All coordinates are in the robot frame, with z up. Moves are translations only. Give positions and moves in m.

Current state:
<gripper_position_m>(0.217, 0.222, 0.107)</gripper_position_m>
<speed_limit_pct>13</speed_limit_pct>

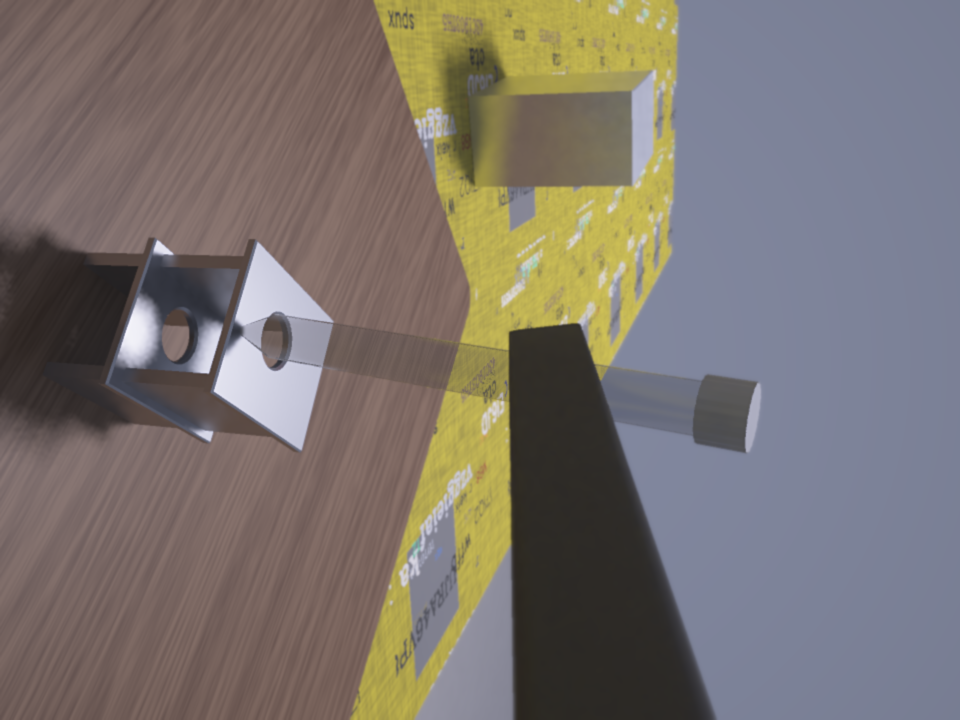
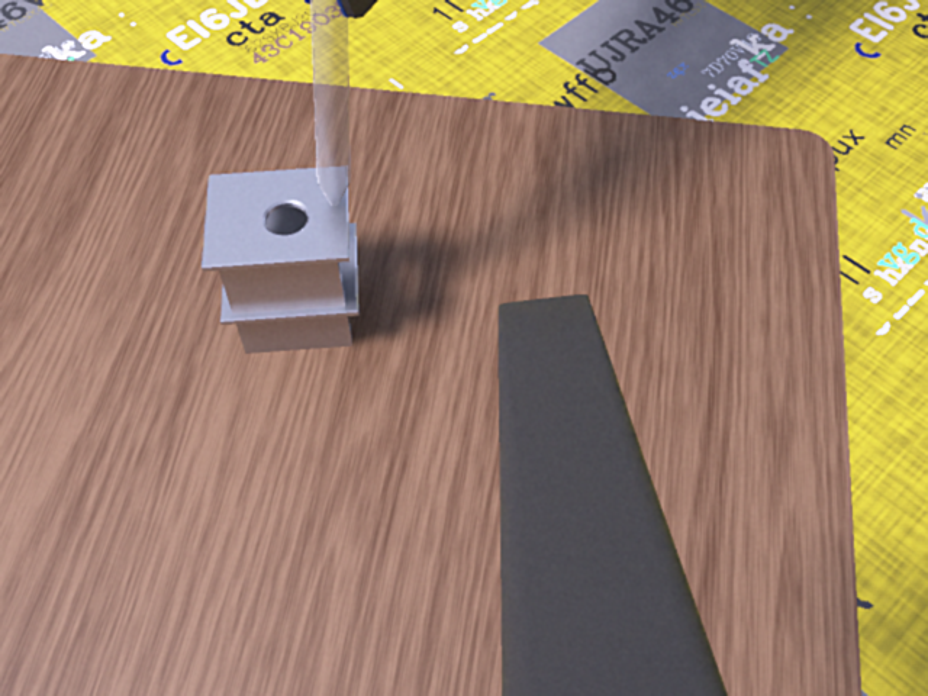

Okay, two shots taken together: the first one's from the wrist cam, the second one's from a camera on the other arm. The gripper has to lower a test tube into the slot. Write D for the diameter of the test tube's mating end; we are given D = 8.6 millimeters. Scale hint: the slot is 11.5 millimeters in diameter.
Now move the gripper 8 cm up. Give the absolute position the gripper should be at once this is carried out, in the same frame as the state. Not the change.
(0.217, 0.222, 0.187)
